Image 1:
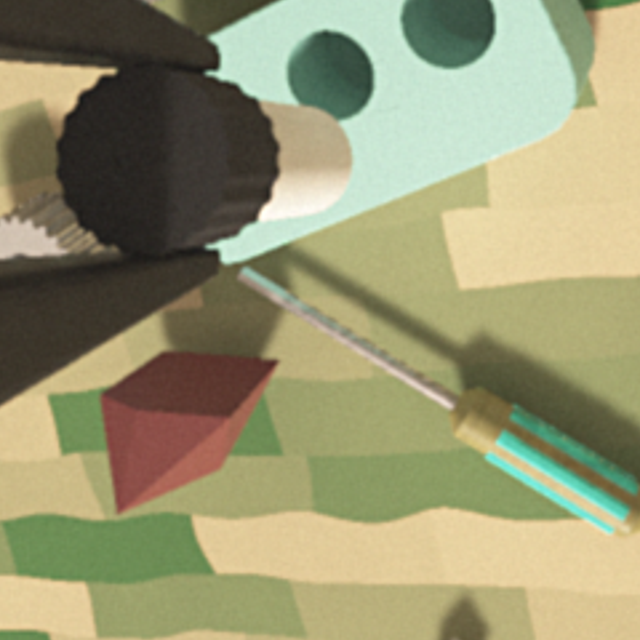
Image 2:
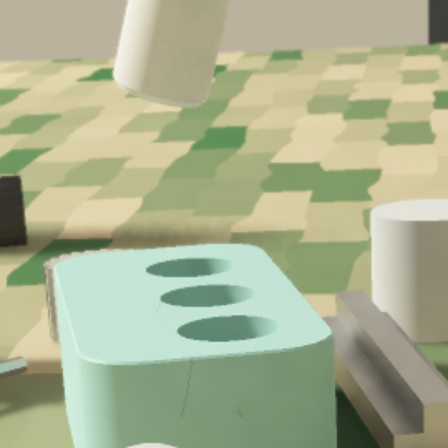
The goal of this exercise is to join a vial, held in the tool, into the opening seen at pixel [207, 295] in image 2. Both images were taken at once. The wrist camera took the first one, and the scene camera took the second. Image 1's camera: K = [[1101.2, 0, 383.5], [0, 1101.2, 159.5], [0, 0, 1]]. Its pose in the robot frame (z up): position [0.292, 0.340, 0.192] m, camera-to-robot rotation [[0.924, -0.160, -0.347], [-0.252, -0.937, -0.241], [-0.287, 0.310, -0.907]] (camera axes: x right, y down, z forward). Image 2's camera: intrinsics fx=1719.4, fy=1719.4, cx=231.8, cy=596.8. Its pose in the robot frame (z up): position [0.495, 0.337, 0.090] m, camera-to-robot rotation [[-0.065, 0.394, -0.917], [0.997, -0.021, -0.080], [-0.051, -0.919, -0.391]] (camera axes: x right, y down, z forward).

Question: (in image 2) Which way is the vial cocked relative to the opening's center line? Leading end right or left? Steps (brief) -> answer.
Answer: Leading end at [159, 92]
10 mm back along its center line: [174, 25]
If it were straight, that would be at [154, 22]
The difference has a component of 19.3 px right
At about 6.79 px/mm, that's 19.3 / 6.79 = 2.8 mm
Its back end leans asin(2.8 / 10) = 16° that way, so its leading end points left
So: Left

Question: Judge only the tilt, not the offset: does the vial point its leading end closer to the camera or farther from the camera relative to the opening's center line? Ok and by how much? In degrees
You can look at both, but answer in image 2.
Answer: Farther, 8 deg

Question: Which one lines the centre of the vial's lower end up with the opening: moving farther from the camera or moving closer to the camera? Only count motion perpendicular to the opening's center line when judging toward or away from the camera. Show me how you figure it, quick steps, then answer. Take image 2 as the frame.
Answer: Image 2: leading end at [159, 92], opening at [207, 295]
Image 1: leading end at [303, 160], opening at [330, 76]
Let g be the gap along the axis, d the offset away from image 2's camera, and s the offset to the right in image 2
s ≈ -5.6 mm
In image 2 it looks 30.4 mm out along the axis: 0.97 g + 0.23 d = 30.4
In image 1 it looks 9.6 mm out along the axis: 0.41 g + 0.87 d - 0.26 s = 9.6
Solving: g = 32.8 mm, d = -6.1 mm
So: Farther
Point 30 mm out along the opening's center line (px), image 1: [258, 128]
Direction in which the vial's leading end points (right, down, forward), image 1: [0.25, 0.00, 0.97]
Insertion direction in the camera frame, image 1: [0.29, -0.31, 0.91]
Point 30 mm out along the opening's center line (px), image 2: [196, 102]
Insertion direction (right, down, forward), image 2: [0.05, 0.92, 0.39]
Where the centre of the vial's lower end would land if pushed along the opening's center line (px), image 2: [173, 306]
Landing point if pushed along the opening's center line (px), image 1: [374, 98]

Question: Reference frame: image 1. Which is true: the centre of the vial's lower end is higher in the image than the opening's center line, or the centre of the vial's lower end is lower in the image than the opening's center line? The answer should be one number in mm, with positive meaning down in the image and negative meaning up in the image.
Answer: 3.1

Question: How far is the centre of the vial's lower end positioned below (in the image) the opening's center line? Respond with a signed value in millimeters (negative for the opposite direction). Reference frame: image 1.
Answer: 3.1
